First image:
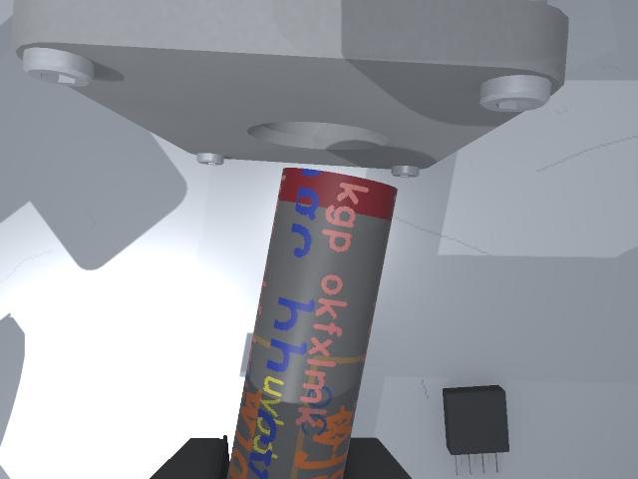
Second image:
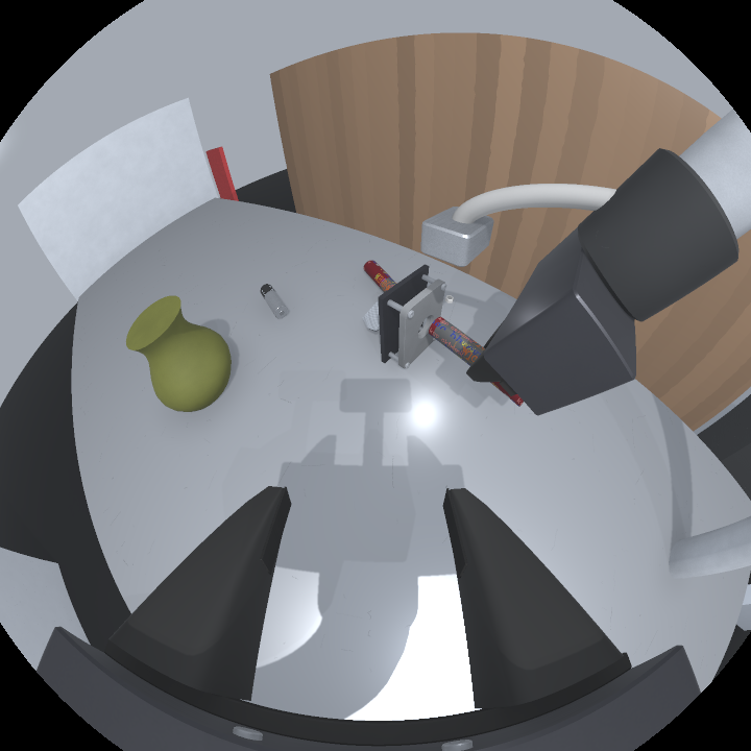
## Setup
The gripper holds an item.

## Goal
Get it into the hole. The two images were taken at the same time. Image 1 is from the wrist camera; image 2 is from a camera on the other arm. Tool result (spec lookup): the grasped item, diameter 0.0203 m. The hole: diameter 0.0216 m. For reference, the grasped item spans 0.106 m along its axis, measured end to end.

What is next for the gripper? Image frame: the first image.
Tilt the item's tail end 7° right, pivoting on its leading end. Shift the item 4.4 mm left and 3.2 mm away from the camera. Then guide it straight in.
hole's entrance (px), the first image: (317, 137)
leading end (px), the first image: (339, 179)
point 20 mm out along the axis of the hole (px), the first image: (310, 247)
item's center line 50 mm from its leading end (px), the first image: (288, 455)
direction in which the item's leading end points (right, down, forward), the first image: [0.18, -0.98, -0.04]
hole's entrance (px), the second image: (426, 326)
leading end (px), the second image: (435, 325)
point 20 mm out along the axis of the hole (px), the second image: (443, 337)
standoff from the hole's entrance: 7.7 mm
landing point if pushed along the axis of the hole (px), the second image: (429, 322)
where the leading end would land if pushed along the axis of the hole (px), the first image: (342, 135)

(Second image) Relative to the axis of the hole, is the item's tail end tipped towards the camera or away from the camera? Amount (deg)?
towards, 4°

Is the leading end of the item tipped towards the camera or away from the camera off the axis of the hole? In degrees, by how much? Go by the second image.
away, 4°
